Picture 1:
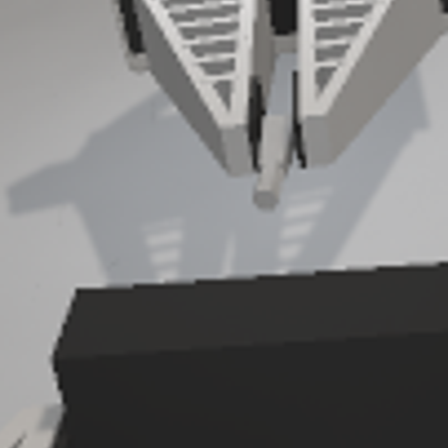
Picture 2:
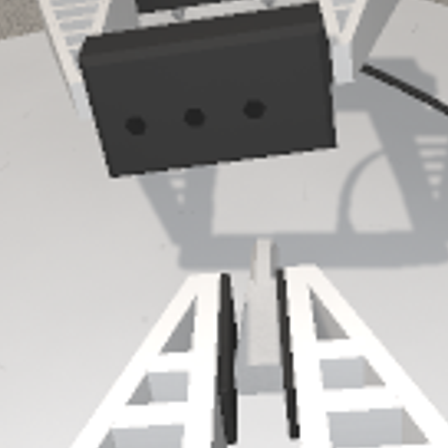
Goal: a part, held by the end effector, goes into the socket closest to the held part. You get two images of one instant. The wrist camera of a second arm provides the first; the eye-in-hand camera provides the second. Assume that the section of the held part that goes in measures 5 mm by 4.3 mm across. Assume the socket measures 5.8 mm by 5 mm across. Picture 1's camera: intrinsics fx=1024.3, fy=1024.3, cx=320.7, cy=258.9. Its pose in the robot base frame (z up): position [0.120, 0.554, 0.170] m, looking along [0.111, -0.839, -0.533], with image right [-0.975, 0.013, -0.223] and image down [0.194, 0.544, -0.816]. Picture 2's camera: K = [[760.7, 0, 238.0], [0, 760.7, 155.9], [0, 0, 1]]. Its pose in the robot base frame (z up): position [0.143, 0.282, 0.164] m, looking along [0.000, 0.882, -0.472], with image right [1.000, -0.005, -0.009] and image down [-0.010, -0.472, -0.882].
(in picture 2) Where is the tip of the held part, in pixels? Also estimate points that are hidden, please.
[265, 247]
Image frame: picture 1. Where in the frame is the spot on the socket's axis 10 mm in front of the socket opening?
[256, 347]
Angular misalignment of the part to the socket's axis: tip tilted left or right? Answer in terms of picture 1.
Left
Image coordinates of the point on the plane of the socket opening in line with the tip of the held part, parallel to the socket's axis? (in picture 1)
[248, 396]
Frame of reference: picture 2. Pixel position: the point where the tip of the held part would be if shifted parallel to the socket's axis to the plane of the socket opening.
[257, 111]
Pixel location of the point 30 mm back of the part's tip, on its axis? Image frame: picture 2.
[259, 372]
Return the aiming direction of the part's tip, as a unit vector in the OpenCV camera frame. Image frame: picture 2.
[0.06, -0.51, 0.86]
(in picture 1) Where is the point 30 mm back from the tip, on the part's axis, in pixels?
[281, 131]
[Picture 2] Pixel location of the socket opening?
[254, 109]
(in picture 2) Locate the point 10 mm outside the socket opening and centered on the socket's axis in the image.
[255, 128]
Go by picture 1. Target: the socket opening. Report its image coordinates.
[252, 392]
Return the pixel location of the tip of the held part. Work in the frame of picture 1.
[265, 200]
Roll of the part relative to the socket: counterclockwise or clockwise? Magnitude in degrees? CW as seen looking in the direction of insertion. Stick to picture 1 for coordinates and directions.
Hard to tell from this view: somewhere between 9° clockwise and 26° counterclockwise. A closer look or another angle would help.
